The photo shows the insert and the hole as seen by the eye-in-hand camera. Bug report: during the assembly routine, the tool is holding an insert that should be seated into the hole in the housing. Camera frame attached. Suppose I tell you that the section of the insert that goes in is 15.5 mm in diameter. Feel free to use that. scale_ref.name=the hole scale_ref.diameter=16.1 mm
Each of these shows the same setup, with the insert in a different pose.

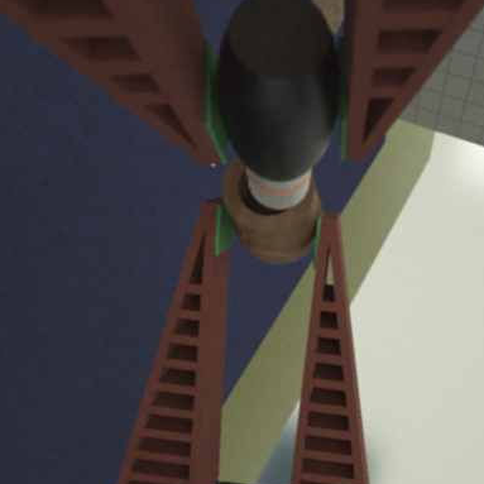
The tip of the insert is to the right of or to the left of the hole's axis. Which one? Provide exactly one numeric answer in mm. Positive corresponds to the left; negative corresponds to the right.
-3.0
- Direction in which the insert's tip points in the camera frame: [-0.12, 0.15, 0.98]

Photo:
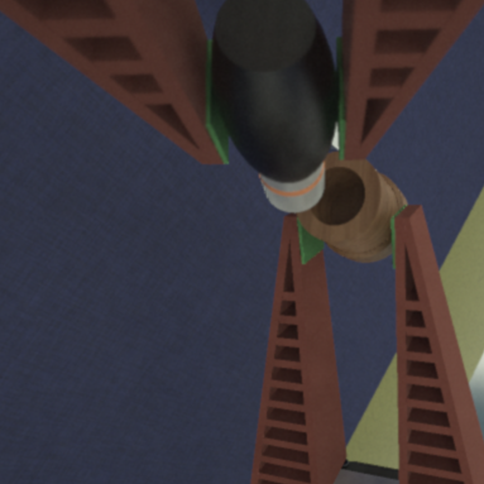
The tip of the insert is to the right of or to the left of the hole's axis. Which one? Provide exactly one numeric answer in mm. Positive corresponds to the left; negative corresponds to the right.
8.4
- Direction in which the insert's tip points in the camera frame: [-0.02, 0.19, 0.98]

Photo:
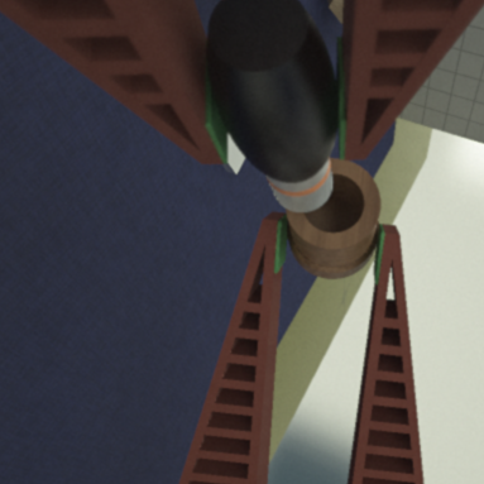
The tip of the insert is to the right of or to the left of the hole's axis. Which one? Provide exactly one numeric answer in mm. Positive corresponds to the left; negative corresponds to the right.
7.5
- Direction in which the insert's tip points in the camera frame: [0.04, 0.19, 0.98]

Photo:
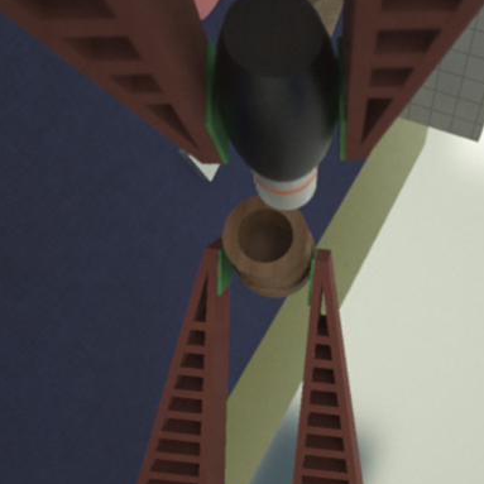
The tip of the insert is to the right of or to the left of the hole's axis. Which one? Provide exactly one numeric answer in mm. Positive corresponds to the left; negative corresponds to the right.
-9.9
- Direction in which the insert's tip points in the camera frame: [-0.08, 0.16, 0.98]

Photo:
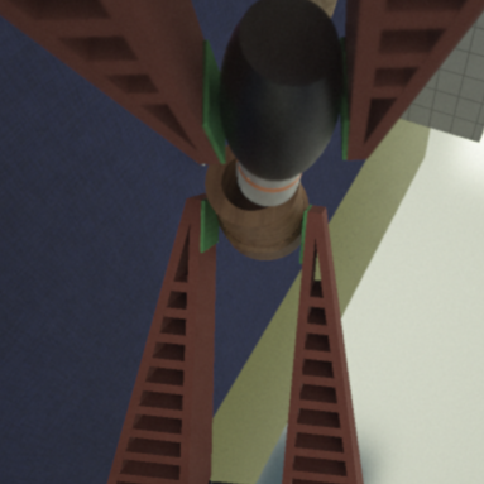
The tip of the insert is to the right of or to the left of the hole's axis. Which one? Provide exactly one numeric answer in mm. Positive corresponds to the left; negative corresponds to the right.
-4.1
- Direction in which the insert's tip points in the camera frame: [-0.20, 0.13, 0.97]

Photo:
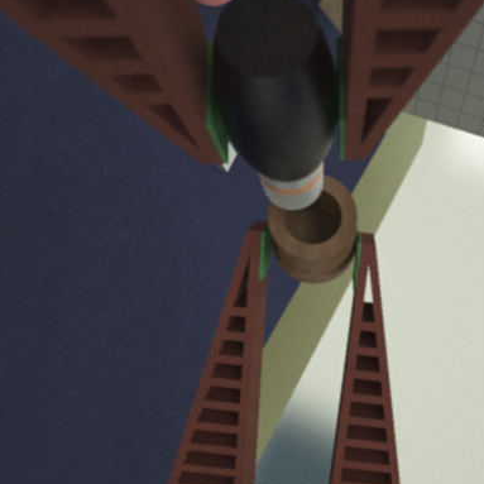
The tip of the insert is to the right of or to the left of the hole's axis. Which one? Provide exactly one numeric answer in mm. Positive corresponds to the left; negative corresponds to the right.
4.0
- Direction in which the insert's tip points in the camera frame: [-0.03, 0.16, 0.99]
